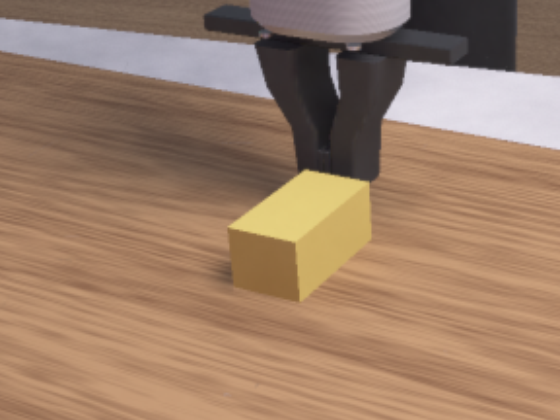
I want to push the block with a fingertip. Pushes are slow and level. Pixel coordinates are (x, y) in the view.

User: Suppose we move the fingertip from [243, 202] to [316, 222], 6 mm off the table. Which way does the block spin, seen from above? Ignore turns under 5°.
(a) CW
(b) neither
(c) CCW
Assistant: a
